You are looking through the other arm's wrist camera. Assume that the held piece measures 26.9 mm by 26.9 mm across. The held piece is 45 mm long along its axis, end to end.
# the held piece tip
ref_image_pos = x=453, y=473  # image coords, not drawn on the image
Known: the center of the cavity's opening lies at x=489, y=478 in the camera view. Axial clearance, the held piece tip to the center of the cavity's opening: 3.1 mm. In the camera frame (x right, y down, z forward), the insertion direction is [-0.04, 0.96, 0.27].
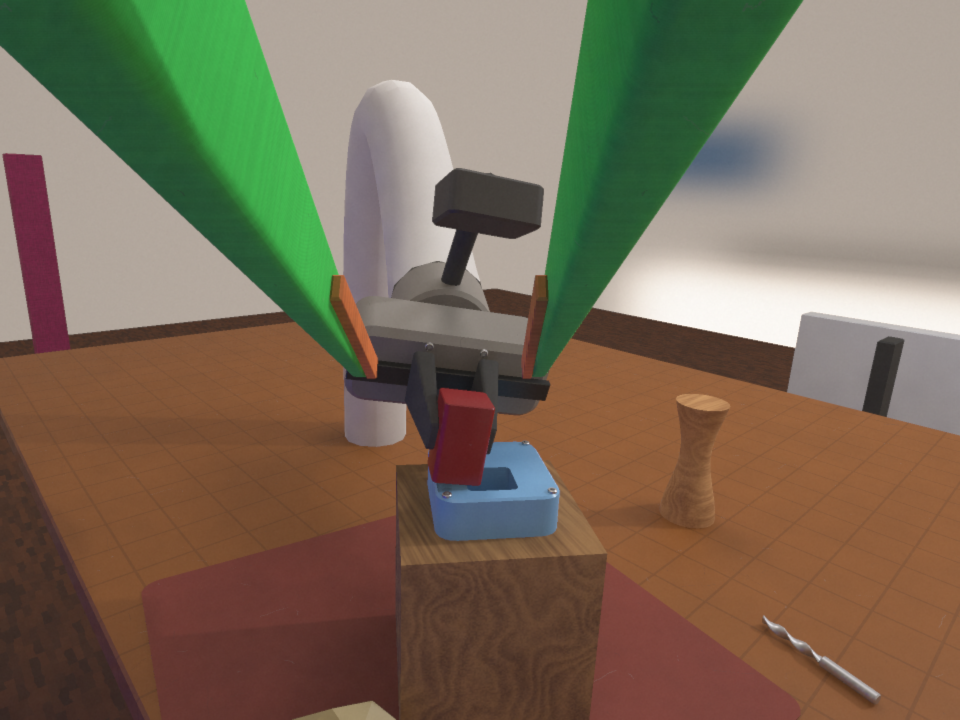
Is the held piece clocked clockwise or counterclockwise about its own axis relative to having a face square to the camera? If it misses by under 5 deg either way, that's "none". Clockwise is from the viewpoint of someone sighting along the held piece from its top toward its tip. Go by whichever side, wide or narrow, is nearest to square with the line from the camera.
Counterclockwise
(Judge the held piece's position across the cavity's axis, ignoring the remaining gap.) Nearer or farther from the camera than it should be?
nearer
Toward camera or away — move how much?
1.9 mm away from the camera.
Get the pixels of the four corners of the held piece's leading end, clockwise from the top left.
x=427, y=461, x=471, y=465, x=480, y=486, x=432, y=482
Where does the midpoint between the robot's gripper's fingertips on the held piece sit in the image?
x=461, y=439
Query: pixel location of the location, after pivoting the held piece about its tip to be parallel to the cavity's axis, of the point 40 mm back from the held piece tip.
x=455, y=405
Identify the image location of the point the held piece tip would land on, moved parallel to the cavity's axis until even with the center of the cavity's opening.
x=453, y=478
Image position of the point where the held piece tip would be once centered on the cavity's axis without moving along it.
x=489, y=473
